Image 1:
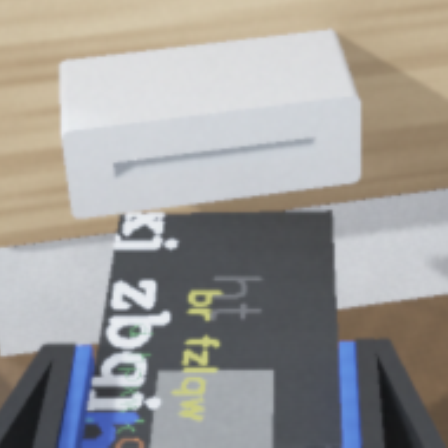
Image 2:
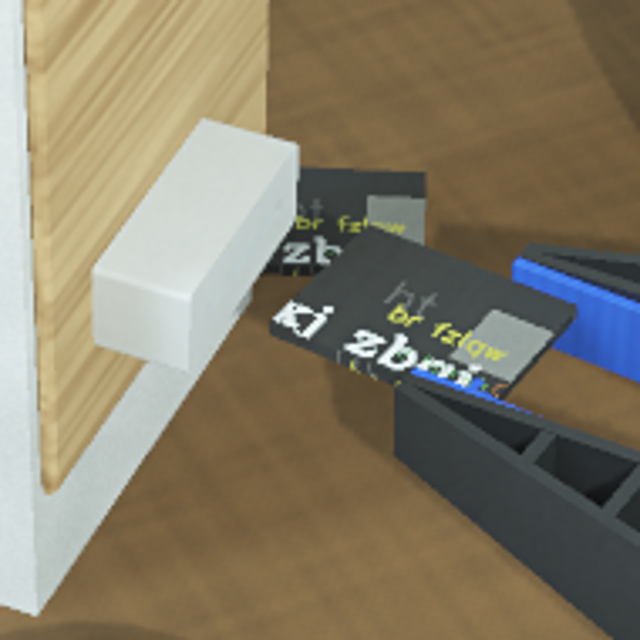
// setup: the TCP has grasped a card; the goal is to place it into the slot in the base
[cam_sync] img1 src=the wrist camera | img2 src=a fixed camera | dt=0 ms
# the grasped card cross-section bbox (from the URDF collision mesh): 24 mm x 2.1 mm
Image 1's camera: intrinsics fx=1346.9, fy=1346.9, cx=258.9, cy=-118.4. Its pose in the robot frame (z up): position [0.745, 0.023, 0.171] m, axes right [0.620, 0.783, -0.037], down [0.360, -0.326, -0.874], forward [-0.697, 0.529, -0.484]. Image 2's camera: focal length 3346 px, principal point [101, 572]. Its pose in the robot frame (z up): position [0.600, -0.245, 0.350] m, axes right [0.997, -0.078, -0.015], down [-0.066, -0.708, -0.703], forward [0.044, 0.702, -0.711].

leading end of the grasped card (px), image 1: [226, 218]
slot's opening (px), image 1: [215, 157]
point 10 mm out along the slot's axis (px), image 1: [225, 215]
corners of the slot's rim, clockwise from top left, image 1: [112, 162], [315, 137], [315, 152], [114, 178]
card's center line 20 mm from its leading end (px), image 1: [218, 354]
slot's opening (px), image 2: [244, 257]
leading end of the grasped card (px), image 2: [318, 278]
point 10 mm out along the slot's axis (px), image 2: [314, 277]
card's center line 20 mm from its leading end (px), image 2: [450, 330]
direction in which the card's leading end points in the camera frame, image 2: [-0.82, -0.38, 0.43]
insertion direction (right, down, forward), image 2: [-0.90, -0.30, 0.31]
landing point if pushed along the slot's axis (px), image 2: [244, 256]
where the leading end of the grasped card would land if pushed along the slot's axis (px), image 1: [215, 157]
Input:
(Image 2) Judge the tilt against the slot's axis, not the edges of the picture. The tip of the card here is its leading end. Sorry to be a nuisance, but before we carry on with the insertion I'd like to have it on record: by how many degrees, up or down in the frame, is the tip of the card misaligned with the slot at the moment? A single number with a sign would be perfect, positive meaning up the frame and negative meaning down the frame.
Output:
+5.0°
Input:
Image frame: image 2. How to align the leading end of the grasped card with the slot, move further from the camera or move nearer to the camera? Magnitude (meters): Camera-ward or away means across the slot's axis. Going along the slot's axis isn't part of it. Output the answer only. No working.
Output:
0.000 m
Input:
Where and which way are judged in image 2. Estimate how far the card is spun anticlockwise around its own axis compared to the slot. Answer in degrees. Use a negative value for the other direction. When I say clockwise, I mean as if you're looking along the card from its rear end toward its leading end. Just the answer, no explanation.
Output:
0.0
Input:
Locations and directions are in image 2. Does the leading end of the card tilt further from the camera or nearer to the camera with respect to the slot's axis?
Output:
further
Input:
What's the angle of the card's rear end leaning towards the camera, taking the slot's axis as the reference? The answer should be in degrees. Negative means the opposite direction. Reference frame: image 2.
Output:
8.3
